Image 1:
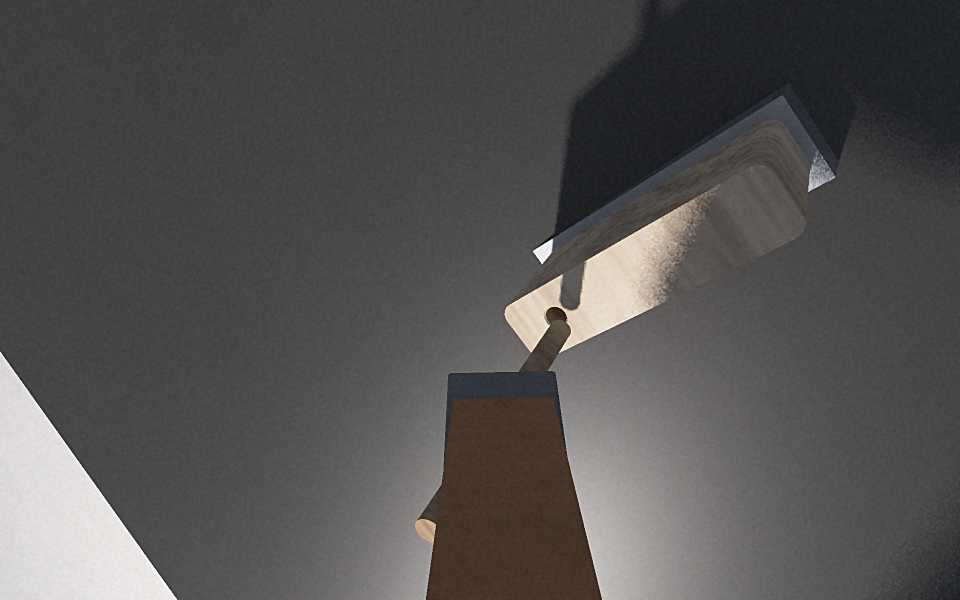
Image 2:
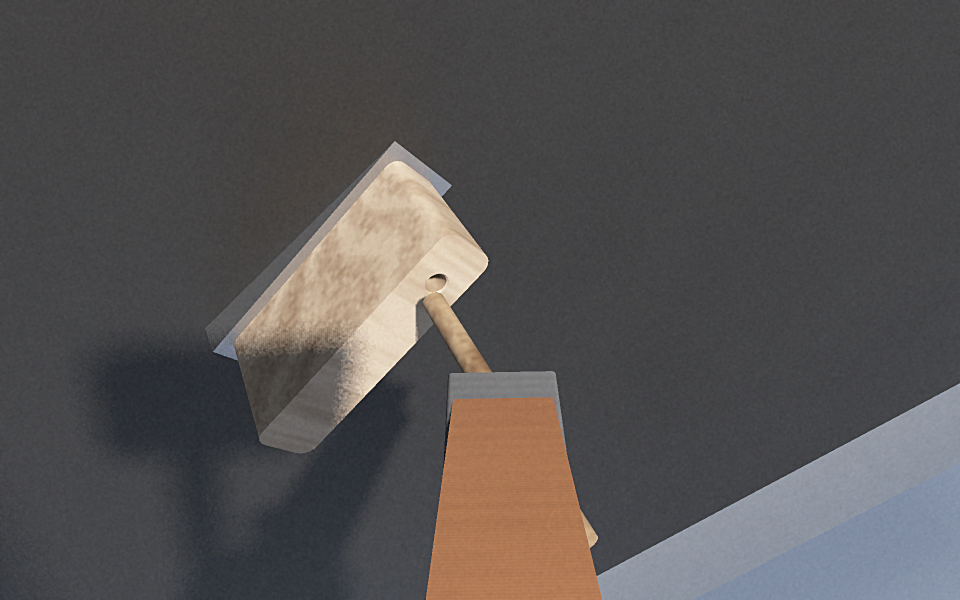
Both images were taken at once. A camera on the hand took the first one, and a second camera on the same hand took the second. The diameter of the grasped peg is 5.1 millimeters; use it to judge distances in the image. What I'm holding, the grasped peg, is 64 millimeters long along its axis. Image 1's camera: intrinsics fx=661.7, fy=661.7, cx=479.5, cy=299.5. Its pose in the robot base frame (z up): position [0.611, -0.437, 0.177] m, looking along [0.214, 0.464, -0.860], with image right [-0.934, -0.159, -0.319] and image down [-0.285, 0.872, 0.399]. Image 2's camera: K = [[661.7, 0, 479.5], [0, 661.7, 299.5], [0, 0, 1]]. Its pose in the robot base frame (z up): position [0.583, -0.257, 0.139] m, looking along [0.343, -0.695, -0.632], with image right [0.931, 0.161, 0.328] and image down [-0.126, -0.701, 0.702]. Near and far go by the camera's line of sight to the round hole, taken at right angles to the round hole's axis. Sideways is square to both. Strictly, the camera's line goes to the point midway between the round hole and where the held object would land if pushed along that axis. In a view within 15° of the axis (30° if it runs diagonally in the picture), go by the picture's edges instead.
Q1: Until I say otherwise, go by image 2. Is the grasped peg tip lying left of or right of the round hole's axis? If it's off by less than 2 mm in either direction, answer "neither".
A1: Left

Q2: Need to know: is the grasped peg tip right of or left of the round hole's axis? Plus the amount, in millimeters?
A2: Left, 2.7 mm
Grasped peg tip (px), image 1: (560, 329)
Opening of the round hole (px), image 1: (555, 317)
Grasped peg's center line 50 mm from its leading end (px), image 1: (467, 472)
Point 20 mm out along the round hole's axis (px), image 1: (525, 361)
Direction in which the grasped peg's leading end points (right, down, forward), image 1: [0.42, -0.46, 0.78]
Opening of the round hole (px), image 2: (436, 284)
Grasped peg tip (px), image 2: (433, 301)
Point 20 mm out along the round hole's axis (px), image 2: (472, 340)
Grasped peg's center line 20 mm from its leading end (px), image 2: (470, 360)
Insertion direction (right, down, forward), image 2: [-0.43, -0.61, 0.67]
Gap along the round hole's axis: 4.8 mm
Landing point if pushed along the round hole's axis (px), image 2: (425, 288)
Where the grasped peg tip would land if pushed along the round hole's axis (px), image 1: (567, 319)
